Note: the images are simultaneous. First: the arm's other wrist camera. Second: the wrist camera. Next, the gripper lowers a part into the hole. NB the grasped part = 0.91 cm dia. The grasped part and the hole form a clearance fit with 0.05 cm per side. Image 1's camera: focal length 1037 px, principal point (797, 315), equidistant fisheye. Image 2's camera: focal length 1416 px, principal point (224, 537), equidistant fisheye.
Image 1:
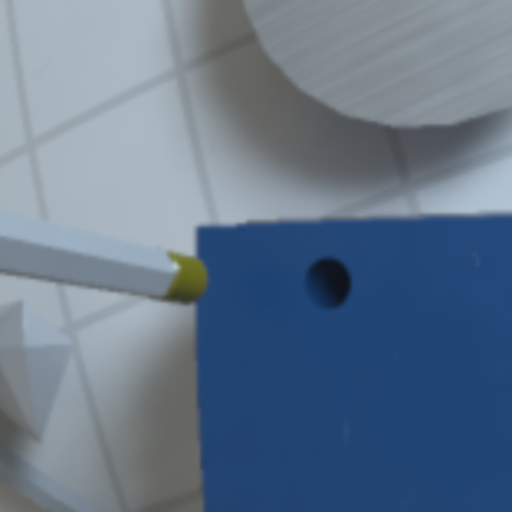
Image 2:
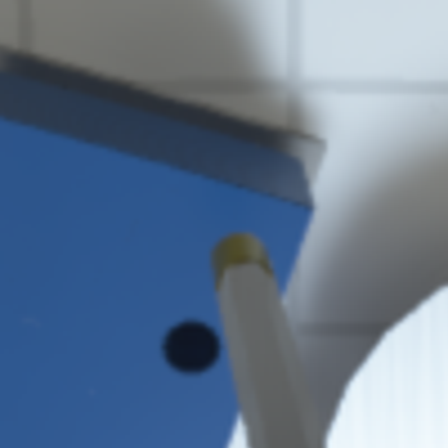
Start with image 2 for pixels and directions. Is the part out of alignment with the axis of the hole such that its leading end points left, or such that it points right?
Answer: Left
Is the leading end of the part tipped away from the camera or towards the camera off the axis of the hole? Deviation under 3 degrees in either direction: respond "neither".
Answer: neither
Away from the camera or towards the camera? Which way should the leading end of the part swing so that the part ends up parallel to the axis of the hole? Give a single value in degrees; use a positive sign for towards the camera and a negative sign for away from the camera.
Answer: -2
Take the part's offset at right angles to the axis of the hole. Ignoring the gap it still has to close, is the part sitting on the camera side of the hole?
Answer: Yes
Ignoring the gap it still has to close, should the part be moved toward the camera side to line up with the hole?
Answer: No
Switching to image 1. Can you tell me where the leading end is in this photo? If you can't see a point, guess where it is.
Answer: (189, 280)
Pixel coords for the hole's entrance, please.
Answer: (327, 283)
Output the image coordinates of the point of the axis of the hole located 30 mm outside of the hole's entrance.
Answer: (262, 279)
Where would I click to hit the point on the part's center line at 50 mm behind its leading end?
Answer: (33, 249)
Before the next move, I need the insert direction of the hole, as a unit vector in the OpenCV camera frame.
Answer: [-0.07, 0.00, 1.00]
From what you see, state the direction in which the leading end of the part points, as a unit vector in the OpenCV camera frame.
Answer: [-0.08, 0.06, 1.00]
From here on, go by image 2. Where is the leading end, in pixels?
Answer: (238, 257)
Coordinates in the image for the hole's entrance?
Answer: (191, 347)
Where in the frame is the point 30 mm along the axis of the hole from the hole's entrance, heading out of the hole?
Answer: (191, 422)
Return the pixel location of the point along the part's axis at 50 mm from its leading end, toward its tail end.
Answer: (274, 397)
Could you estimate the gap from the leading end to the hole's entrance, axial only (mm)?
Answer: 15.0 mm
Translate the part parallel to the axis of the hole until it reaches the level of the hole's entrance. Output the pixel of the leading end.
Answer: (235, 228)
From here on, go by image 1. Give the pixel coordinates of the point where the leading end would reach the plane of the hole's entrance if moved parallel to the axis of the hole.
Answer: (225, 283)
